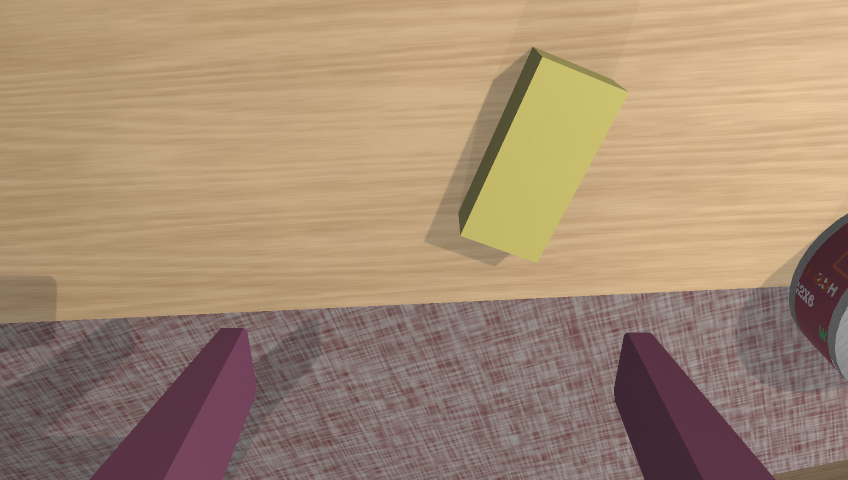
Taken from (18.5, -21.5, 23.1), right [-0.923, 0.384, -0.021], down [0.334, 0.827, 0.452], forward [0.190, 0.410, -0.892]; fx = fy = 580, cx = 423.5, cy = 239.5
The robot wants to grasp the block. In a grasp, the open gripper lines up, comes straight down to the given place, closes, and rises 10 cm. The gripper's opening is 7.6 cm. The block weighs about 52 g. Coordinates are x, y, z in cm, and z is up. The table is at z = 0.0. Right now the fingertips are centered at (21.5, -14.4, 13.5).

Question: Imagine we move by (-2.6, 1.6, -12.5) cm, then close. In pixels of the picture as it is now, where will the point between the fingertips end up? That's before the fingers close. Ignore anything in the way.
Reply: (511, 171)

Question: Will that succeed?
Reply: Yes.
